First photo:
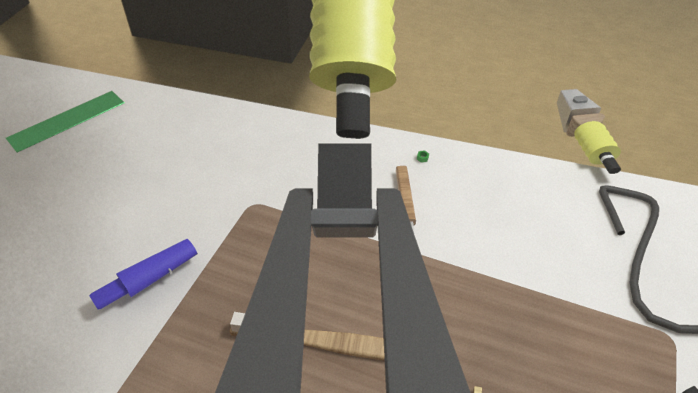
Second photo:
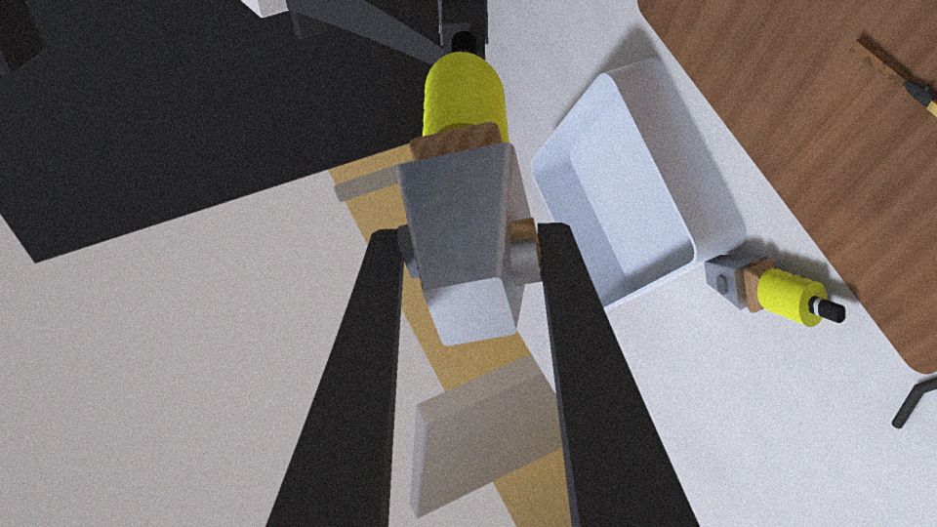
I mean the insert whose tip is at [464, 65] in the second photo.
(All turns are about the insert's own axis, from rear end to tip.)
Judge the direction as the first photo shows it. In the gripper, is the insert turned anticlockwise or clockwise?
Clockwise

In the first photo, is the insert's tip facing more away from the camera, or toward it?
Toward

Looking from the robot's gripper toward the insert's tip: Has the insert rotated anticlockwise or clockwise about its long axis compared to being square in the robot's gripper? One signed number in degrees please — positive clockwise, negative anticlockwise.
-11.4

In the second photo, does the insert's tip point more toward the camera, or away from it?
Away

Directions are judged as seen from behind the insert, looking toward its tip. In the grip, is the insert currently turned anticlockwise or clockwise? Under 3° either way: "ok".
Anticlockwise
